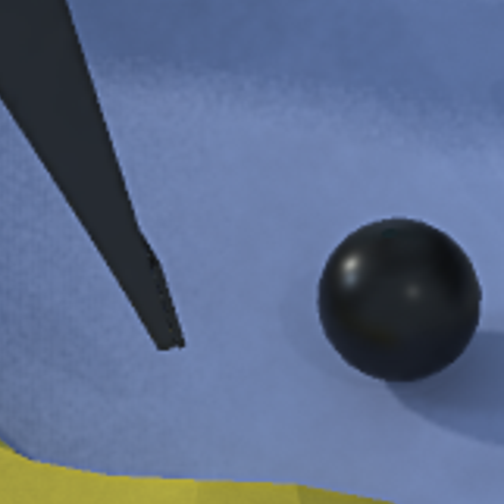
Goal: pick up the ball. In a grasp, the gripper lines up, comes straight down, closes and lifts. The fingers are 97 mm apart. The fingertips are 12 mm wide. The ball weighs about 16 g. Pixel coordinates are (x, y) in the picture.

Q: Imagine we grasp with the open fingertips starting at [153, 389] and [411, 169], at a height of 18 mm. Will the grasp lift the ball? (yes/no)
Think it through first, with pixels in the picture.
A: Way in: clear.
Between the pads: nothing. They close 5 mm to the side of it.
Answer: no
